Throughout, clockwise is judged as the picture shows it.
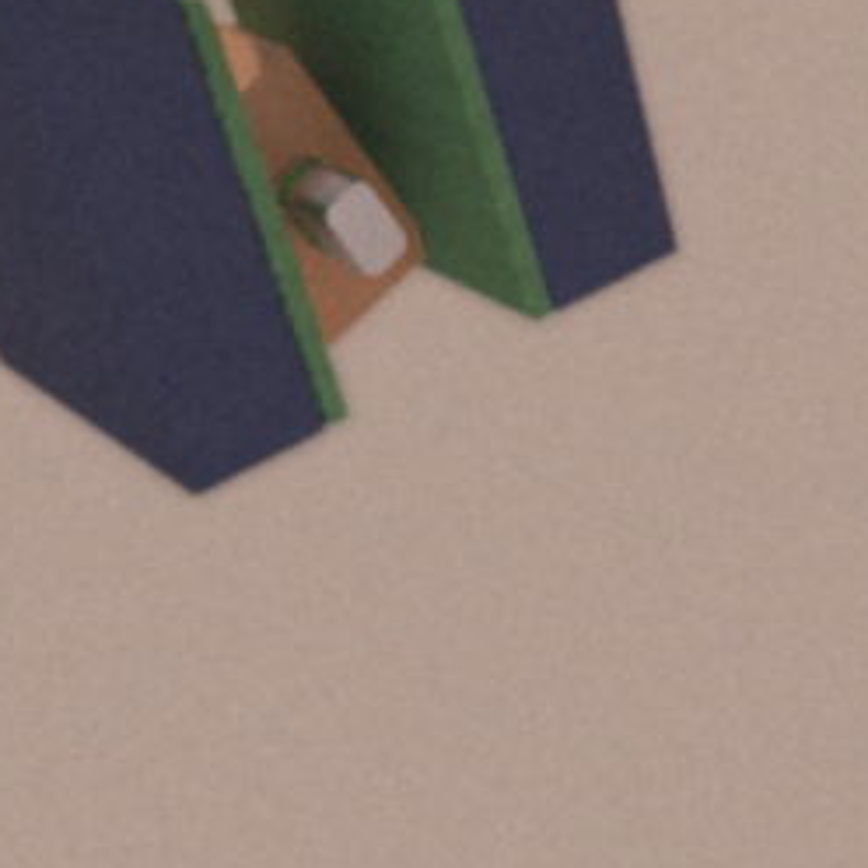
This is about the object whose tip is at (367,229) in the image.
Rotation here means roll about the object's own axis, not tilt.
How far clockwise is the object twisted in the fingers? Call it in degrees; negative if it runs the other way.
-18
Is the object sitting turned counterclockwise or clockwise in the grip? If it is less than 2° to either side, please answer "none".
Counterclockwise
